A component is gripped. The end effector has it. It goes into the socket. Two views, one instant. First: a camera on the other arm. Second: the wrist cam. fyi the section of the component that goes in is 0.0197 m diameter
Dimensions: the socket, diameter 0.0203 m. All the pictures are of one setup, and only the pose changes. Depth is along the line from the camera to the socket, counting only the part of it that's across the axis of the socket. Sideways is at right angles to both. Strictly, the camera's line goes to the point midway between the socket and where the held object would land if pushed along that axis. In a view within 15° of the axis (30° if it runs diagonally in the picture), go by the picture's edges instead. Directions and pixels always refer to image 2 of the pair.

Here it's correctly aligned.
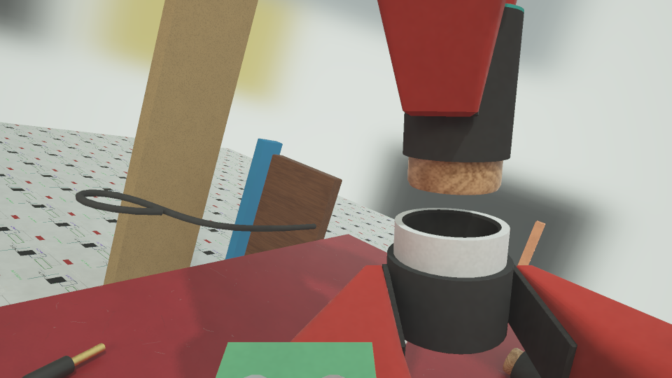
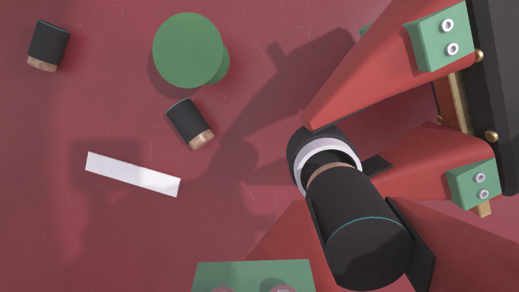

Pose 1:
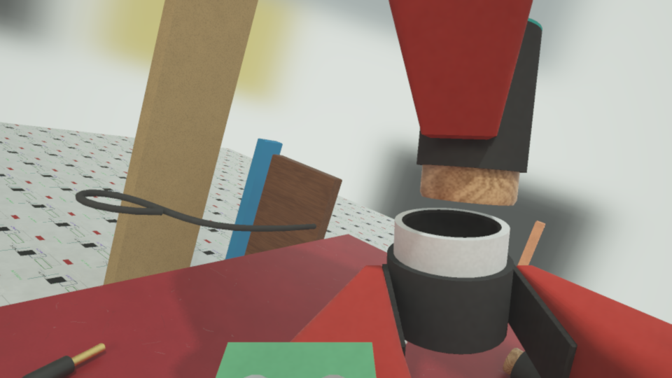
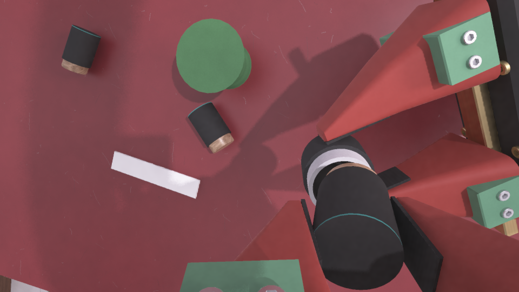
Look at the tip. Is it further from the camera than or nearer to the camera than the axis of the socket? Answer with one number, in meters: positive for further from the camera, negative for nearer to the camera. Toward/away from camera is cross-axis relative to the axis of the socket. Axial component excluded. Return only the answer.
-0.0022

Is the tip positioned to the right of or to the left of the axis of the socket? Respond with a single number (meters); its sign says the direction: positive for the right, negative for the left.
0.0031

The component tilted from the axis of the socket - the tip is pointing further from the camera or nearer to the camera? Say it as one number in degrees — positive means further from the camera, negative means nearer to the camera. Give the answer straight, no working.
4
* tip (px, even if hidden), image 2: (351, 187)

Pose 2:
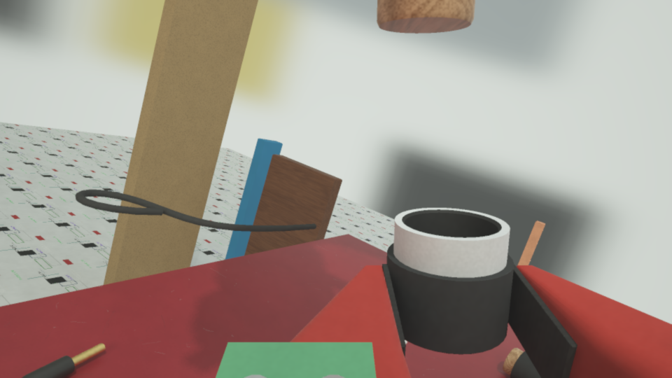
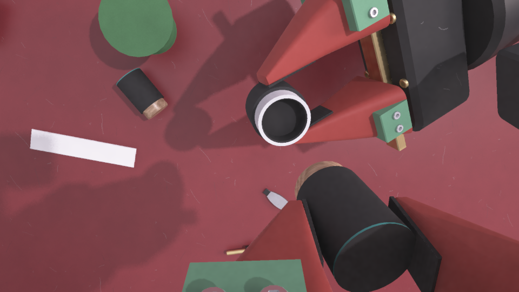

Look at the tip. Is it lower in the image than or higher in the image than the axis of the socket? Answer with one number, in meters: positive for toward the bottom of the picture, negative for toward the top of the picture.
0.0078

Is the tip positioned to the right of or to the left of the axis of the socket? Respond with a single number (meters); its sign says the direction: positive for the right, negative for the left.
0.0009

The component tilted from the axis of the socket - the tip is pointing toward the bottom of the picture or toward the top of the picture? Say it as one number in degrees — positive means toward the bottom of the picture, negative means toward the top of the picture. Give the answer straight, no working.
0
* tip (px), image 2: (320, 185)
